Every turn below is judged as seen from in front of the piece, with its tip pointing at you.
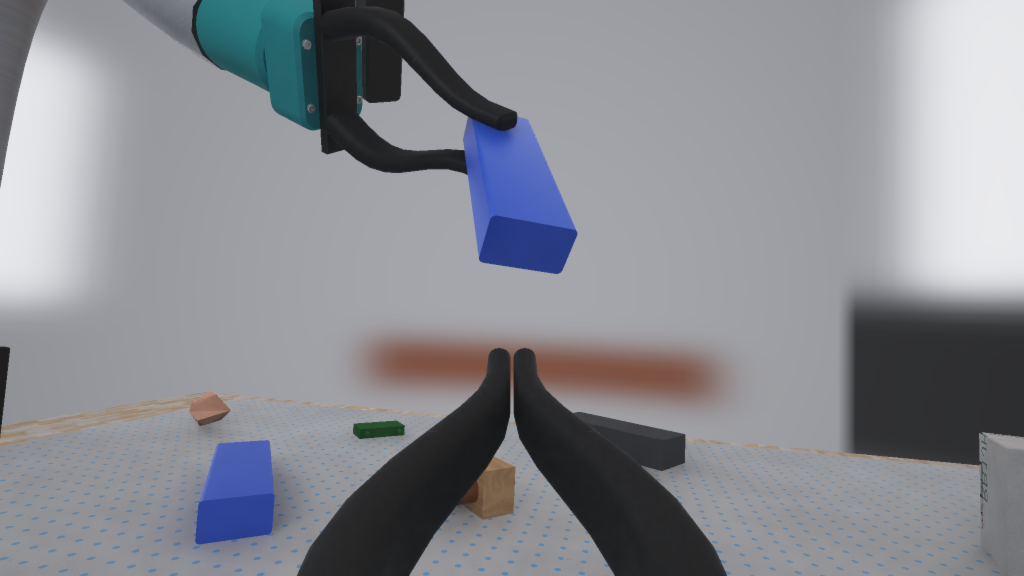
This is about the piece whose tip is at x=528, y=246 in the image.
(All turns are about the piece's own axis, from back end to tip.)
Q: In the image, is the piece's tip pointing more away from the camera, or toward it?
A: toward
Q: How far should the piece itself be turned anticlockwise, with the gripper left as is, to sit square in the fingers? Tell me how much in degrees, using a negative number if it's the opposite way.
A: 6
